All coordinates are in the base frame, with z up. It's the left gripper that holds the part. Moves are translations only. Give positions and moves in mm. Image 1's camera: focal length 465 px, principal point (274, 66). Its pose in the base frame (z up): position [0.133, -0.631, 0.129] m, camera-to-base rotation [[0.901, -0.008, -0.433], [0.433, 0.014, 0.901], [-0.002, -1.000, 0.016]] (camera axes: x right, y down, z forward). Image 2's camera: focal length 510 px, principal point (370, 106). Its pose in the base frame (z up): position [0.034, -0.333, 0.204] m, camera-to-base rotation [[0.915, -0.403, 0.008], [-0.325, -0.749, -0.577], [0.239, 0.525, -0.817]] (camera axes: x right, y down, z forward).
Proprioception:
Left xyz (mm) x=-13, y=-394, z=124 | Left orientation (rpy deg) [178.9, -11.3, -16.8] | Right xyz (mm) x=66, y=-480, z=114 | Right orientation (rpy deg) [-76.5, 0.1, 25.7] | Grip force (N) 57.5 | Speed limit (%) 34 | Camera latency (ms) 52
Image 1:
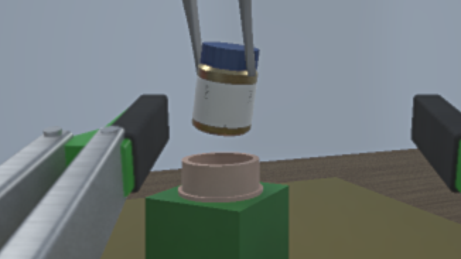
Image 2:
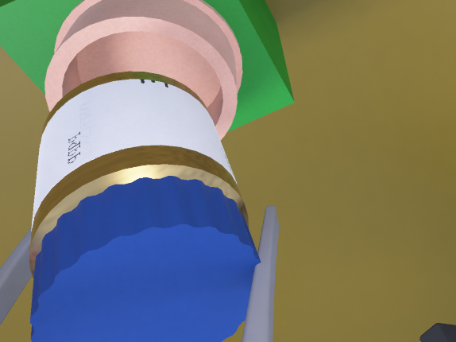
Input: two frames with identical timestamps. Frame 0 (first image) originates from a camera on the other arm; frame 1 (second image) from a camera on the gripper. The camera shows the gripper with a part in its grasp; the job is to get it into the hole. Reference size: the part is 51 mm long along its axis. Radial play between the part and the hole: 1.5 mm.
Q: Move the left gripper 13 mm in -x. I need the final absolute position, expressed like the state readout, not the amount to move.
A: x=-26, y=-394, z=124
